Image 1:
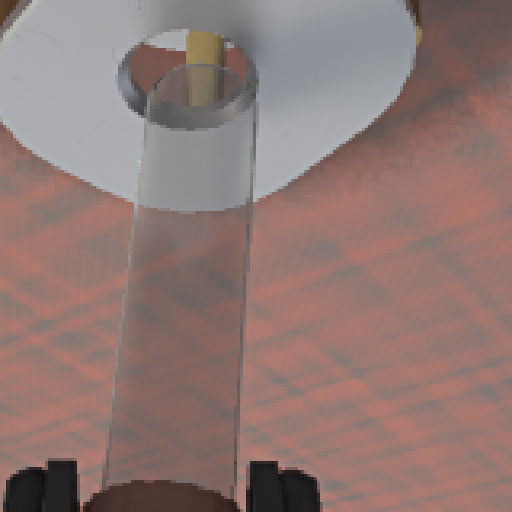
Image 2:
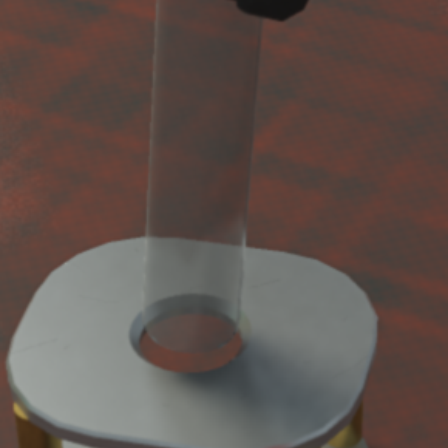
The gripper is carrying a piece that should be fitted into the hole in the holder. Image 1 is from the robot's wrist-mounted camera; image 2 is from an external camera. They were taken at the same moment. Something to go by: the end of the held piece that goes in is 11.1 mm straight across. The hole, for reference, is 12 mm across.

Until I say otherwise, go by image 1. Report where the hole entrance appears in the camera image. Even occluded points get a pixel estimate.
(187, 82)
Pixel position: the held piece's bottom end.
(203, 103)
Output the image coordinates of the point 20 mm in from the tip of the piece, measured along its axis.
(189, 259)
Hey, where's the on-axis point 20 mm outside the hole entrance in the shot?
(182, 252)
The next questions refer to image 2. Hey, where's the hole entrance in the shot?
(190, 332)
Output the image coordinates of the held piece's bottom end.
(190, 327)
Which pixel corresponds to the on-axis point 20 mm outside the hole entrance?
(183, 193)
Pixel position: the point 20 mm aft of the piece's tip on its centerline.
(199, 178)
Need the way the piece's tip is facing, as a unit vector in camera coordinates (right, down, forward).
[-0.09, 0.83, 0.55]
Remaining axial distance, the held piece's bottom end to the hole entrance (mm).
2 mm
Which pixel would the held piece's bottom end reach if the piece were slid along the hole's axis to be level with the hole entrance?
(191, 341)
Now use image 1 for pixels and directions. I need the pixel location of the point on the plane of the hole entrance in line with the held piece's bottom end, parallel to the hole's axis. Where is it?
(203, 87)
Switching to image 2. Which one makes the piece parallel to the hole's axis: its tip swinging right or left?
Right
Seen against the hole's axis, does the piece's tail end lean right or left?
Right
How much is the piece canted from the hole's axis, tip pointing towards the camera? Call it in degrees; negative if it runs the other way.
5
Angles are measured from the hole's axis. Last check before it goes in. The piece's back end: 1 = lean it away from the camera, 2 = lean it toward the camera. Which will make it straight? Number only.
2
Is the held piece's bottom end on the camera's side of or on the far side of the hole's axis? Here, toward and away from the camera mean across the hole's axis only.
Camera's side
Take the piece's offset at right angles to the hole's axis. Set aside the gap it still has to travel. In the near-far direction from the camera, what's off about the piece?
It's too near the camera.
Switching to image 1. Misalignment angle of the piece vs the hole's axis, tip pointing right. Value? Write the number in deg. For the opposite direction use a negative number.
3
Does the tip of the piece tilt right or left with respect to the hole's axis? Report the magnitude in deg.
3° right
